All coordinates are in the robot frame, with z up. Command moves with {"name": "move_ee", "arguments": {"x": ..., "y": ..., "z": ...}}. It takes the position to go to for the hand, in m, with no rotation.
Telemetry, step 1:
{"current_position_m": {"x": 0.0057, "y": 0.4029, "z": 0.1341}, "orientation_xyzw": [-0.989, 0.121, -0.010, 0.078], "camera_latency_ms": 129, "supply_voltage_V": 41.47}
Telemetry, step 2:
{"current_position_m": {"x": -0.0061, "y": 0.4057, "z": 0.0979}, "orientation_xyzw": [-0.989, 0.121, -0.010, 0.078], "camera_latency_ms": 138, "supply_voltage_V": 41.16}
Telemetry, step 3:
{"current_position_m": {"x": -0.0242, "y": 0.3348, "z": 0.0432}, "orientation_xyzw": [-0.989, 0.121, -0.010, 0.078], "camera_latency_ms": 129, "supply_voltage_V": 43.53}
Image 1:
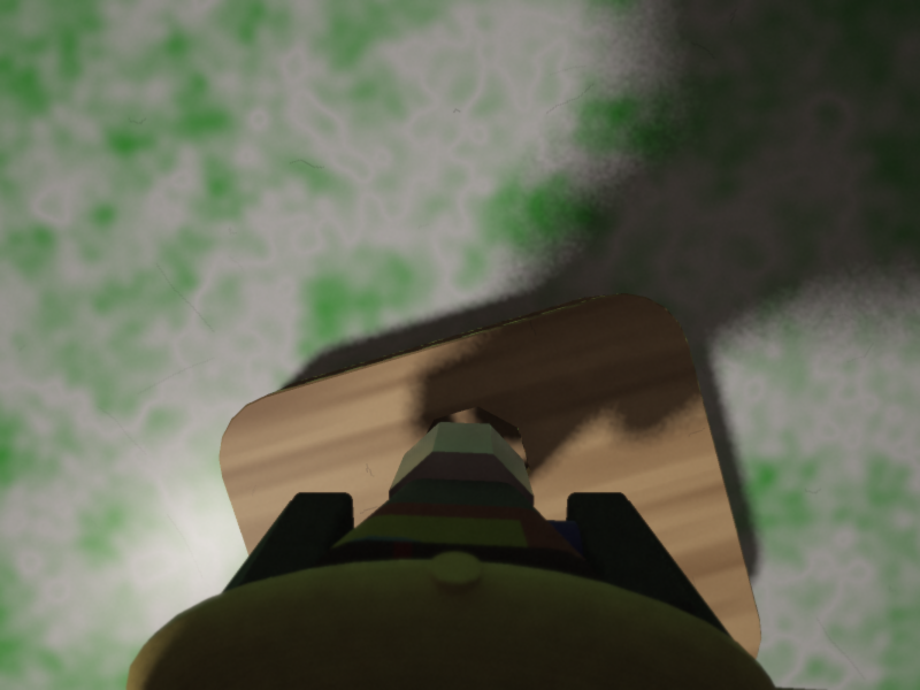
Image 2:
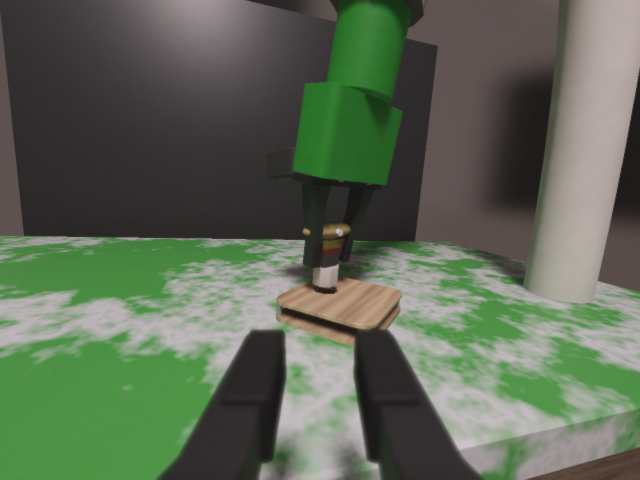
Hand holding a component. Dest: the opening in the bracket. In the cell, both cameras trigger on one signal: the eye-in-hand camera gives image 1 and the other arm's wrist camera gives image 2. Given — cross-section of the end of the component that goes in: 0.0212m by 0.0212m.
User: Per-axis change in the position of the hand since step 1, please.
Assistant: {"x": -0.0299, "y": -0.0681, "z": -0.0909}

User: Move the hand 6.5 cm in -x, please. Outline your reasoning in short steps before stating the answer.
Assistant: Now at {"x": -0.0242, "y": 0.3348, "z": 0.0432}
Move by {"x": -0.0650, "y": 0.0000, "z": 0.0000}
x: -0.0242 - 0.0650 = -0.0892
y: 0.3348 + 0.0000 = 0.3348
z: 0.0432 + 0.0000 = 0.0432
=> {"name": "move_ee", "arguments": {"x": -0.0892, "y": 0.3348, "z": 0.0432}}
